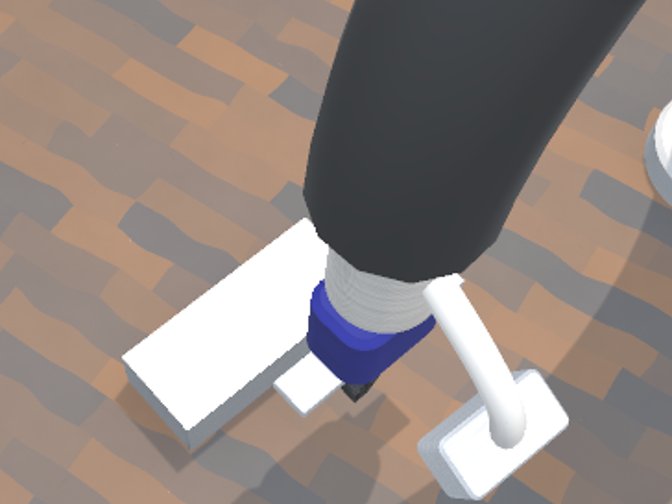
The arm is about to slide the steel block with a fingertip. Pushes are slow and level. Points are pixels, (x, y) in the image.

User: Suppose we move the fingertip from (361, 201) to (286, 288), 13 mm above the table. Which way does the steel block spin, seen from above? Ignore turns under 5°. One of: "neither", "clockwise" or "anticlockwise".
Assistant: neither
